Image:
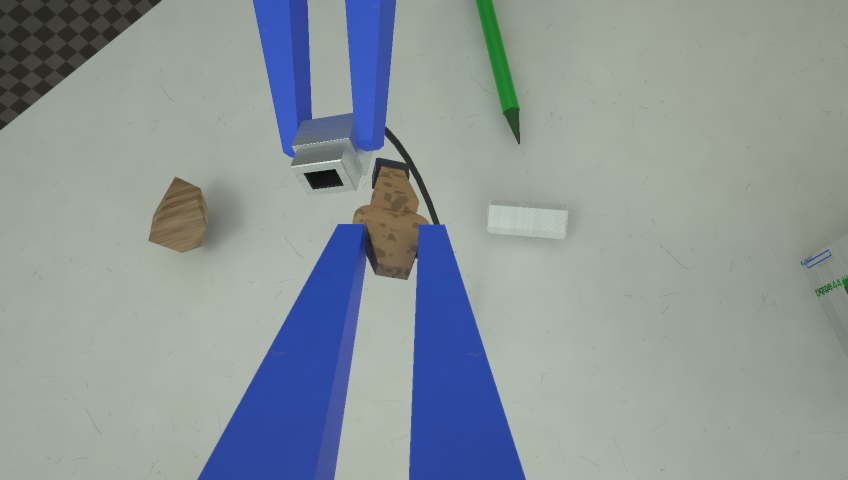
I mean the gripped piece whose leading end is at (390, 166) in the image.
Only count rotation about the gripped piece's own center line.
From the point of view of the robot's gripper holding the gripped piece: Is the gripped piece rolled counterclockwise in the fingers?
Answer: no

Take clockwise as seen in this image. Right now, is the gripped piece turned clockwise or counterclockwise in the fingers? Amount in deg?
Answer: 14 degrees clockwise
